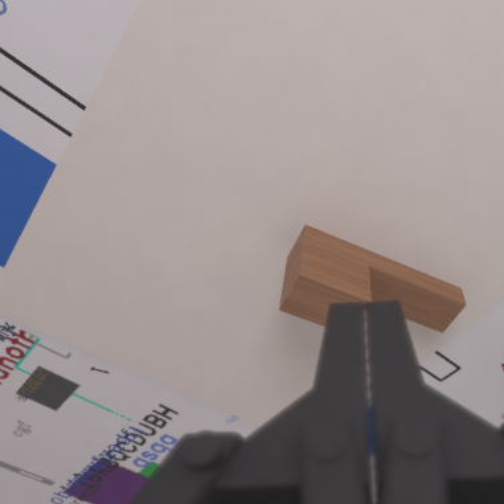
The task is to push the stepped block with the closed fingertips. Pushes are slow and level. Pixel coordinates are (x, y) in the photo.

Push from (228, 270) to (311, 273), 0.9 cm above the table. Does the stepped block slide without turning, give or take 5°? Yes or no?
No
